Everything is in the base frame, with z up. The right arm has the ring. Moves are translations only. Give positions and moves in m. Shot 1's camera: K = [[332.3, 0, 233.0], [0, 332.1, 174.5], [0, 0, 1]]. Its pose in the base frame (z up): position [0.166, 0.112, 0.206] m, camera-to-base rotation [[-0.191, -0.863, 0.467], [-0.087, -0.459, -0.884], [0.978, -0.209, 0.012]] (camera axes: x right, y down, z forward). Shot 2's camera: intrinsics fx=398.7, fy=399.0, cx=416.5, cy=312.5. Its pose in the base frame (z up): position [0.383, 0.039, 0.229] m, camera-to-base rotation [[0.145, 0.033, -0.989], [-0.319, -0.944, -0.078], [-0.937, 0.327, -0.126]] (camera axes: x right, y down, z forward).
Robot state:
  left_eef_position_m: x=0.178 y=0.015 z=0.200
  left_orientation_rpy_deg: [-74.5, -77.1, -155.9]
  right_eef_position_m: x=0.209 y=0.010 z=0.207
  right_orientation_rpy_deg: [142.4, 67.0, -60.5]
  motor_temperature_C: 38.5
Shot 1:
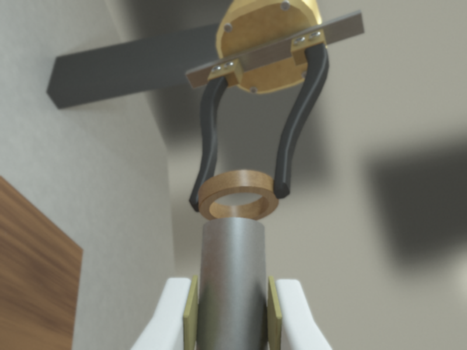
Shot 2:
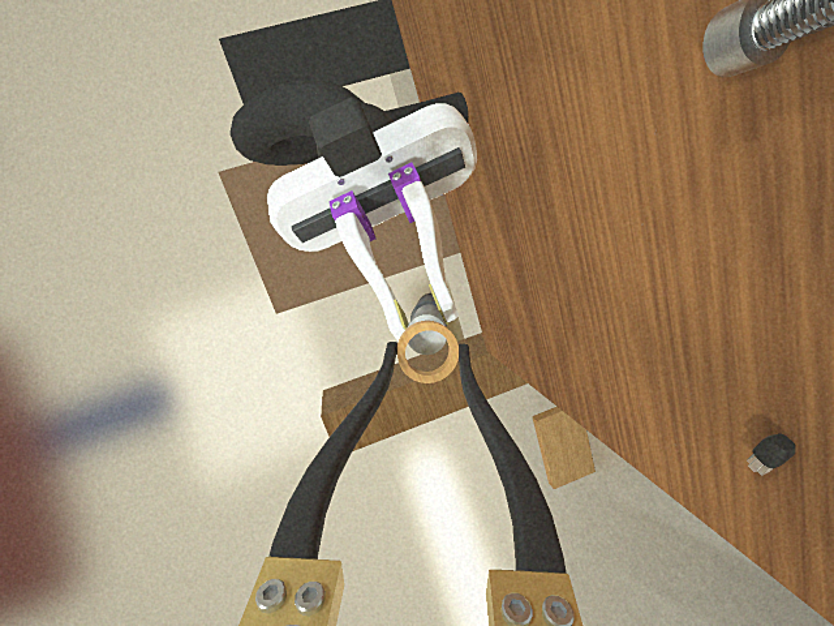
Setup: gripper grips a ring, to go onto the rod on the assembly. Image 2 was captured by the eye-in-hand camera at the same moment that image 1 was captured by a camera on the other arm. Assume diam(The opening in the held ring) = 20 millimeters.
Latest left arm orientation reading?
[-74.5, -77.1, -155.9]
